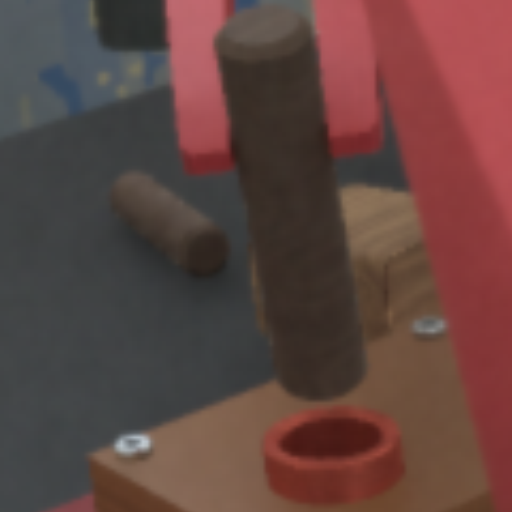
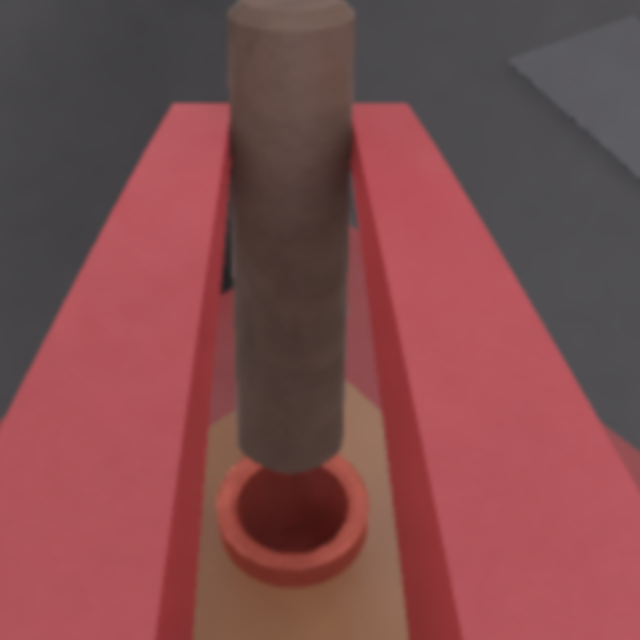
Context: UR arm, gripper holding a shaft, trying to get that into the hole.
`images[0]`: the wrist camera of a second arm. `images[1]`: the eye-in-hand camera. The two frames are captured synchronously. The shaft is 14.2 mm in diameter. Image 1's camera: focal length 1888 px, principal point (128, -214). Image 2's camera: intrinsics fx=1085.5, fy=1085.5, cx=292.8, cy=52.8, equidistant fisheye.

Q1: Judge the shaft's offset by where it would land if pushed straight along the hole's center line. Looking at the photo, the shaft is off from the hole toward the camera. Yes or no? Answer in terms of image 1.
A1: Yes
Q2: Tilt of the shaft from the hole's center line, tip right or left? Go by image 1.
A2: Right
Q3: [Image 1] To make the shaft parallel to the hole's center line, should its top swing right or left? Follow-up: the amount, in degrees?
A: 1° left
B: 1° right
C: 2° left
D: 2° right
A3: D
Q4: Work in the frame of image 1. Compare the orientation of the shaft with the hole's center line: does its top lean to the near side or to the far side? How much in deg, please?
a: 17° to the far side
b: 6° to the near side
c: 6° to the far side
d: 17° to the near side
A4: d
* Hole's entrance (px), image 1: (330, 434)
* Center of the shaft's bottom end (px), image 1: (323, 377)
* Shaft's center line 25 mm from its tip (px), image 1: (299, 241)
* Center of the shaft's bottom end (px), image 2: (290, 447)
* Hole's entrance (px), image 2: (292, 502)
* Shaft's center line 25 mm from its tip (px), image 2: (290, 289)
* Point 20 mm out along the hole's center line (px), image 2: (288, 421)
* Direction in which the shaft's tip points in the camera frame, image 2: [0.00, 0.95, 0.31]
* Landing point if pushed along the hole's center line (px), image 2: (292, 486)
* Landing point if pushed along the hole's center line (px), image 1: (331, 441)
